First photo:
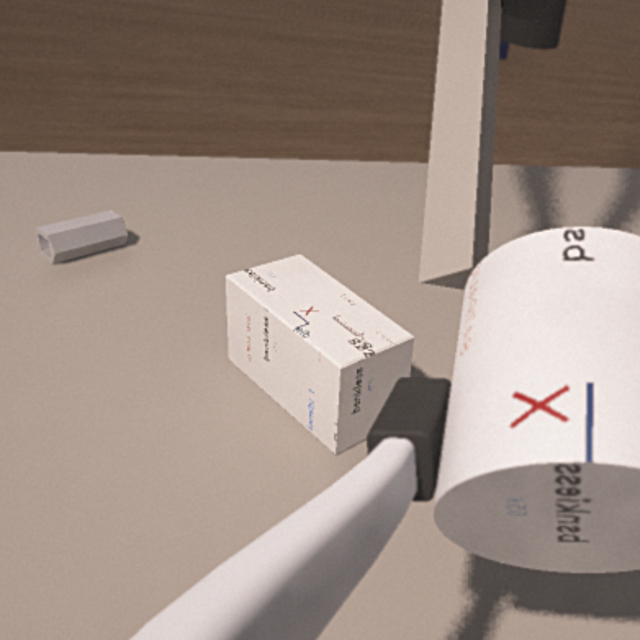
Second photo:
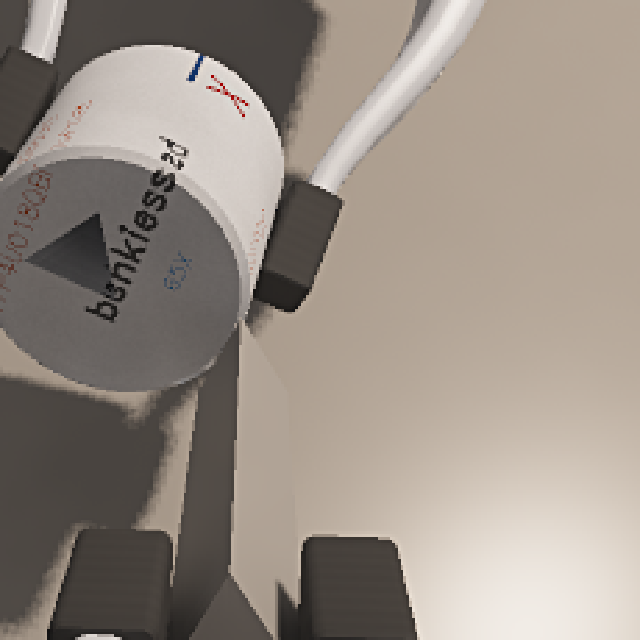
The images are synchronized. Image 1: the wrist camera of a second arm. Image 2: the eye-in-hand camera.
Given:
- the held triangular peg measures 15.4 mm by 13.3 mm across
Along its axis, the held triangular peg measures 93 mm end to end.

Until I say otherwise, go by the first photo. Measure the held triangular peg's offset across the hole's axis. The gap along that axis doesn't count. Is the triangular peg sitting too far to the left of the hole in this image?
Yes
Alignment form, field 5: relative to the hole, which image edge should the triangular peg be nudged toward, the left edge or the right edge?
Right edge
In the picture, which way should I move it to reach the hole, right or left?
right
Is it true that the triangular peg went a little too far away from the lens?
Yes
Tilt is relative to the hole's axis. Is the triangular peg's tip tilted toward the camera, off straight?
No.
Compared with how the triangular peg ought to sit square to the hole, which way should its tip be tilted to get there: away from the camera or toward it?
Toward it
